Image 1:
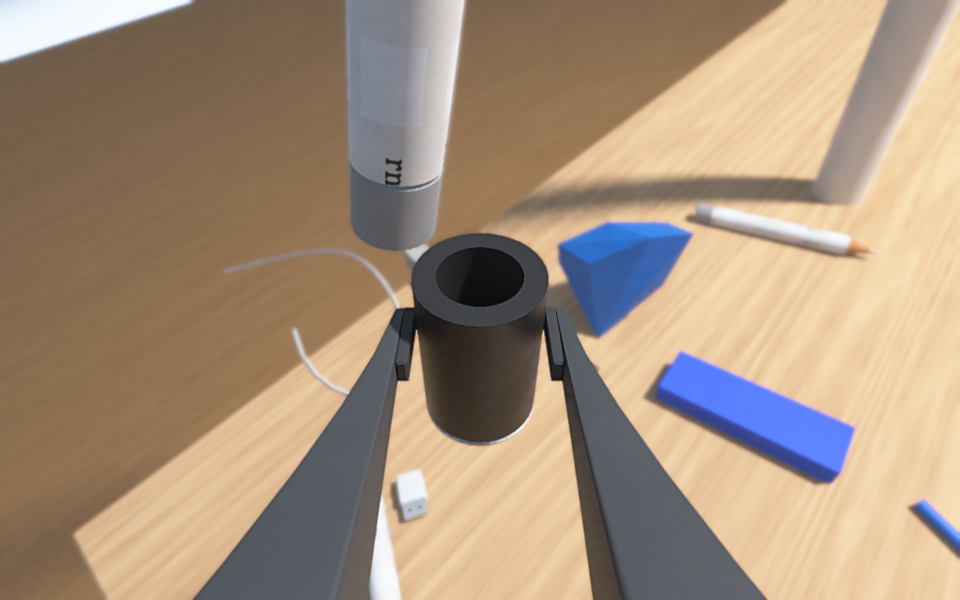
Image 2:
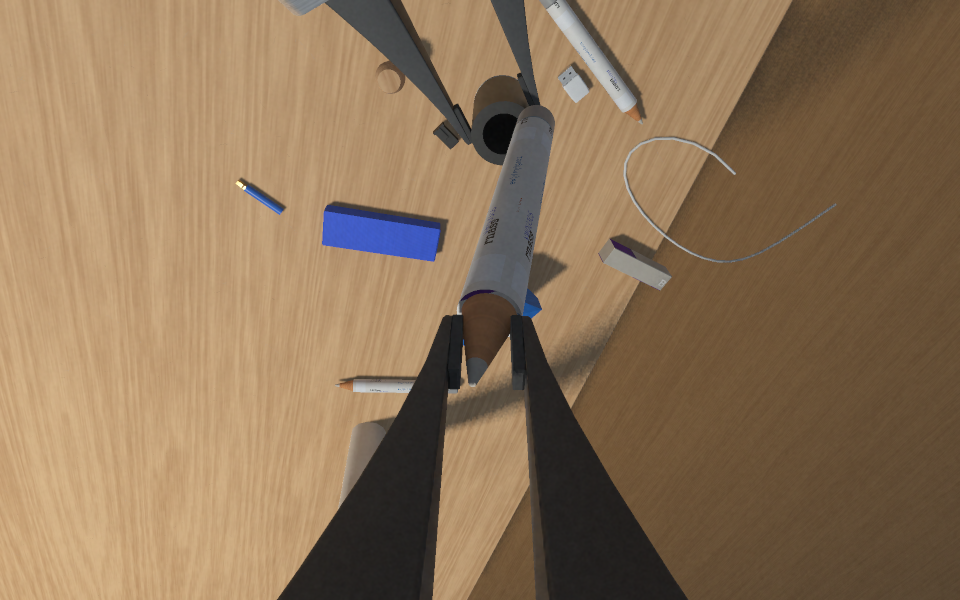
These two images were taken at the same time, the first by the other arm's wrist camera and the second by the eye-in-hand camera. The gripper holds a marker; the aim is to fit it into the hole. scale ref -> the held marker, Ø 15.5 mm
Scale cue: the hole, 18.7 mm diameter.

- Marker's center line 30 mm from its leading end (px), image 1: (402, 65)
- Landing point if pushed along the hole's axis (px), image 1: (401, 287)
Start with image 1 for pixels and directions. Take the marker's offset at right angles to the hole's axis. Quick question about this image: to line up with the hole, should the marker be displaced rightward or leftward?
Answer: It should be displaced rightward.
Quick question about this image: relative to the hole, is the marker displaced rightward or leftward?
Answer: It's displaced leftward.
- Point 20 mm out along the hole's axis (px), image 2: (504, 150)
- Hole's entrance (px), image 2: (503, 134)
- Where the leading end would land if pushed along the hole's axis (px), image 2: (533, 111)
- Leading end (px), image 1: (393, 226)
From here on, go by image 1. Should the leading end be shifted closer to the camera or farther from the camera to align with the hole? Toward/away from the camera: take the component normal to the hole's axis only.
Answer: Farther
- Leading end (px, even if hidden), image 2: (536, 123)
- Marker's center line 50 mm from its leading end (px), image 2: (523, 176)
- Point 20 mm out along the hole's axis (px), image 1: (480, 194)
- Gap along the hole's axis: 15.4 mm
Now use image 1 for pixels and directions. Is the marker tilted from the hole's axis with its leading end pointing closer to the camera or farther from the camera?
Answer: Farther
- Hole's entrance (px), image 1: (480, 275)
